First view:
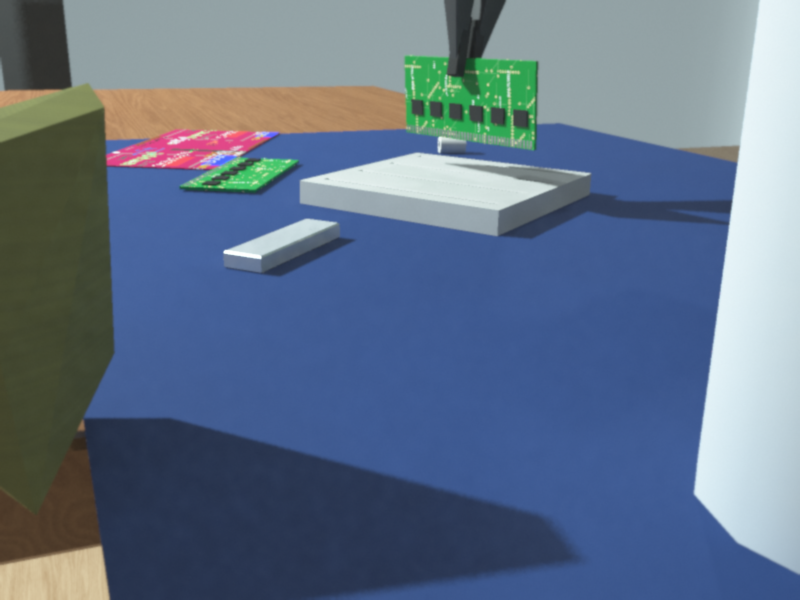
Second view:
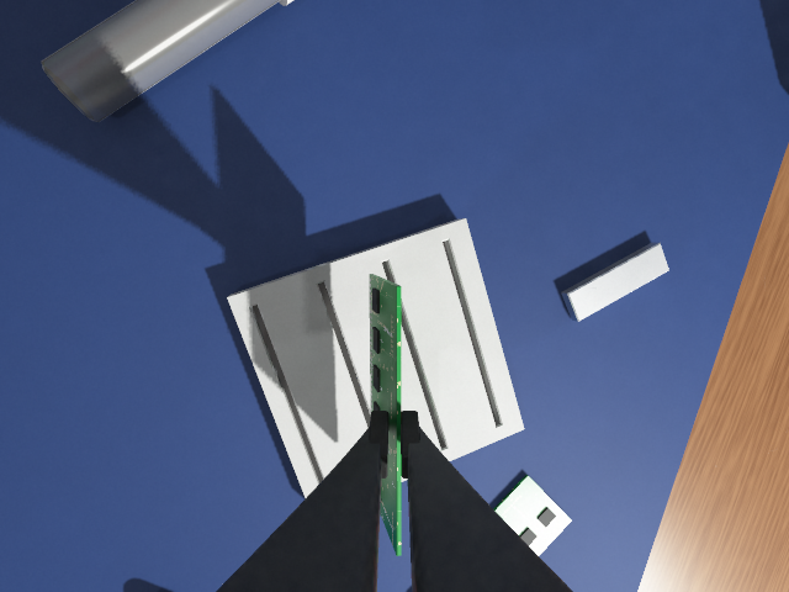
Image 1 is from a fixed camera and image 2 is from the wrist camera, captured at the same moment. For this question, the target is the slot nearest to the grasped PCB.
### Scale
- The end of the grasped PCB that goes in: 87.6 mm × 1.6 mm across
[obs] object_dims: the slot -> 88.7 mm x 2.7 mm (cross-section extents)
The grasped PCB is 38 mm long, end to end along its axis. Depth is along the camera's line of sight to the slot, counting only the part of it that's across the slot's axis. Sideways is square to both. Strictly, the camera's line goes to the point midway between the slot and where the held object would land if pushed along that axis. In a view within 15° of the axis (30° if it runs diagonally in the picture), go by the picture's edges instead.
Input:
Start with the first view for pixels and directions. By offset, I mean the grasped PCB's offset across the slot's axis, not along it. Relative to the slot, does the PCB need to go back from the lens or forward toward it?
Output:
Back from the lens, 5.3 mm.

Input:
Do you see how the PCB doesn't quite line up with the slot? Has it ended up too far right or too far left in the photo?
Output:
It's ended up too far left.

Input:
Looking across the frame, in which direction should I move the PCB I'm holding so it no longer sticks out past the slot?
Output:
To the right.

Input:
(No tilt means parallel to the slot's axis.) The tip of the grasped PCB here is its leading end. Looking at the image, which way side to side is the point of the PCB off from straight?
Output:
Right

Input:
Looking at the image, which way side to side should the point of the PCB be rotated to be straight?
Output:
Left
